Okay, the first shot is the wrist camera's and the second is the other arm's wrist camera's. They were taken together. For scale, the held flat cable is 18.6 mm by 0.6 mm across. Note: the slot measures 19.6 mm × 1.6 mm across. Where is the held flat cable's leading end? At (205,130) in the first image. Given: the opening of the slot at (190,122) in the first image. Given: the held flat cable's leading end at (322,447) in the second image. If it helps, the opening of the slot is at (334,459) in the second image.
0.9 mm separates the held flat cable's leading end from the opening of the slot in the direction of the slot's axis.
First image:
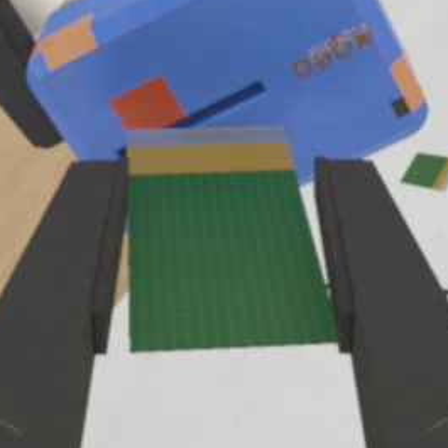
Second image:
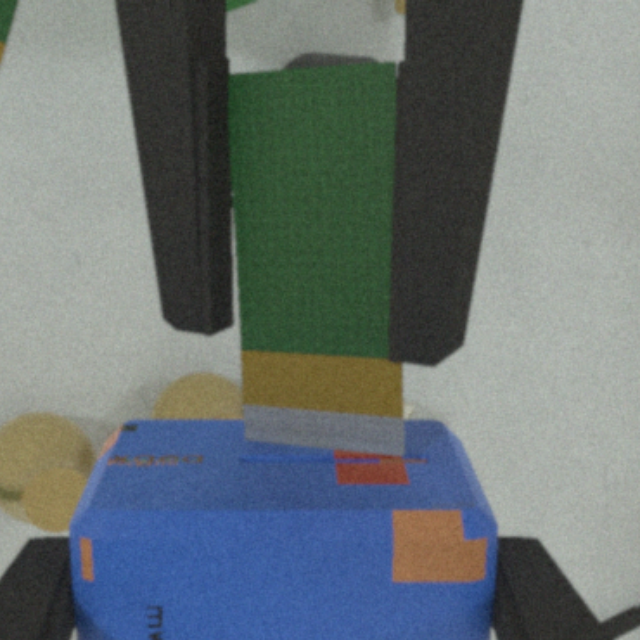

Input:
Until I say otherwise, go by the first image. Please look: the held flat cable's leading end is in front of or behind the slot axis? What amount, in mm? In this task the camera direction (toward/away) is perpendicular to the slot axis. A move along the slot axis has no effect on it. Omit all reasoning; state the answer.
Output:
behind, 0.5 mm
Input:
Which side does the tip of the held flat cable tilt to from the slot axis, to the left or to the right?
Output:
left
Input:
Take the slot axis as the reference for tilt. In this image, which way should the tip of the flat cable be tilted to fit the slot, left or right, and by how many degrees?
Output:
Right, 4.4 degrees
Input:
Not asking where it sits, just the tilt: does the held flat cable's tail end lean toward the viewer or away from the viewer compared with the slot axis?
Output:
away
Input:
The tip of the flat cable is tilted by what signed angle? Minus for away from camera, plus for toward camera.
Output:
+2.5°
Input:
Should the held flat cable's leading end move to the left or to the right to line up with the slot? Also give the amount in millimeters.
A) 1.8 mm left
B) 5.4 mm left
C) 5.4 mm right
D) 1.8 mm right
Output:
A
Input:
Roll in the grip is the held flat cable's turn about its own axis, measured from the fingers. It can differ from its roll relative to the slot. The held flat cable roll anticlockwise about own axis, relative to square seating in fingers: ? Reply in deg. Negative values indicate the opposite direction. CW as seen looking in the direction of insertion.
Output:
-0.9
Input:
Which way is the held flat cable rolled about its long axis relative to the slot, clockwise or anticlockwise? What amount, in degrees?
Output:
clockwise, 28.6°
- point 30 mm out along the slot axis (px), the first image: (184,264)
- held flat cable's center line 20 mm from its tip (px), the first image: (218,225)
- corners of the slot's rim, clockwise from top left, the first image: (115,152), (260,81), (266,93), (122,162)
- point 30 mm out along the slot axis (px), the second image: (339,169)
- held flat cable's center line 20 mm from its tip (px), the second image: (314,258)
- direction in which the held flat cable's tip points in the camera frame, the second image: [0.04, 0.97, 0.24]
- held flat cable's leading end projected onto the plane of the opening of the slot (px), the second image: (322,454)
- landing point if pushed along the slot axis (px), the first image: (205,126)
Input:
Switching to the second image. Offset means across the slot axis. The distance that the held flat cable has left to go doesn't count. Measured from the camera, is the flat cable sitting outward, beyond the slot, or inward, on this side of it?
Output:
Outward
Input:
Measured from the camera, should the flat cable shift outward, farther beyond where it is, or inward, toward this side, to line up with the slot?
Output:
Inward
